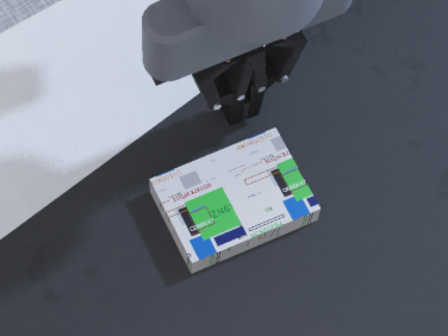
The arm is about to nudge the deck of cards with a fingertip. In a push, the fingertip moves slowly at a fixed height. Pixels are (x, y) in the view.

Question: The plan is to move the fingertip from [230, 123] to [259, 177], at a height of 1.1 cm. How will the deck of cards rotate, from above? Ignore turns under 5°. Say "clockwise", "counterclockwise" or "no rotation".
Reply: clockwise
